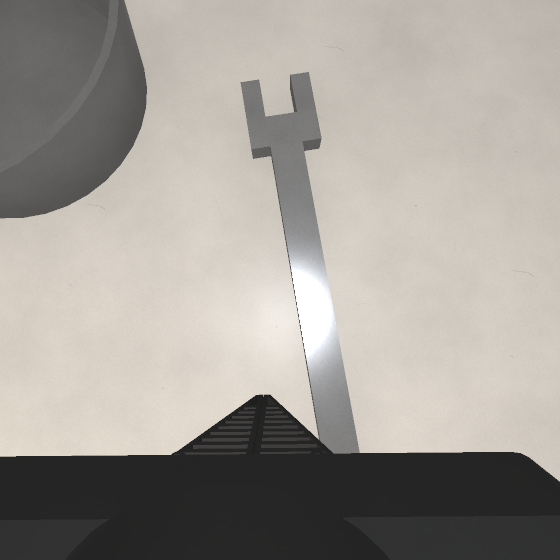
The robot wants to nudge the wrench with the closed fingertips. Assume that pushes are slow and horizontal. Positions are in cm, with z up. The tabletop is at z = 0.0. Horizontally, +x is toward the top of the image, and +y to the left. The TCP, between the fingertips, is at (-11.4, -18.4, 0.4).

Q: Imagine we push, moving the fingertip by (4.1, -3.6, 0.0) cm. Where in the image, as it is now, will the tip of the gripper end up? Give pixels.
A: (340, 310)

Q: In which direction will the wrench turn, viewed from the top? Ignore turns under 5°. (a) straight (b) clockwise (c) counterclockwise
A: c
